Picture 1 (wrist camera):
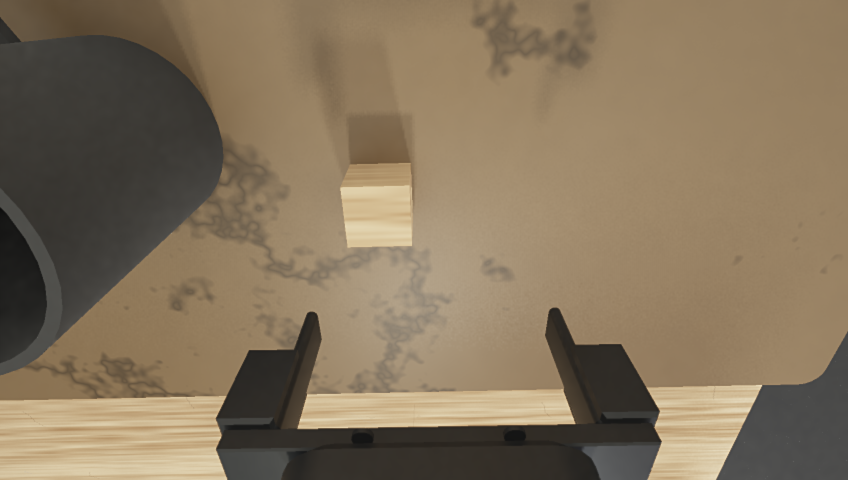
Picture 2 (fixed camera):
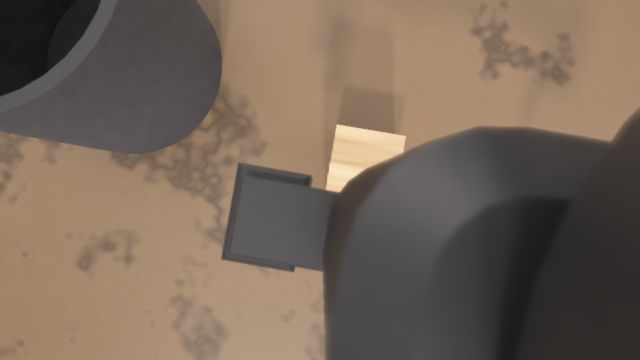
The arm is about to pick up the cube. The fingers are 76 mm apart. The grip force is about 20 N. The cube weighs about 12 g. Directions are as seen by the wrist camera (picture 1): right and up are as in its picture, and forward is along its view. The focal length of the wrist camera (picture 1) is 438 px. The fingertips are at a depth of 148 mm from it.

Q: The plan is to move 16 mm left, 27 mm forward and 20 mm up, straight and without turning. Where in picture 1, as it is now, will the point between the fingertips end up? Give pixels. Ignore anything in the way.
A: (390, 260)

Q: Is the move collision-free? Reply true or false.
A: true

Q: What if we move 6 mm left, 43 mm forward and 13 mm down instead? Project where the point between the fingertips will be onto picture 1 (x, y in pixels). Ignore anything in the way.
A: (418, 334)

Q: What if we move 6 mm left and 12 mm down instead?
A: (414, 358)
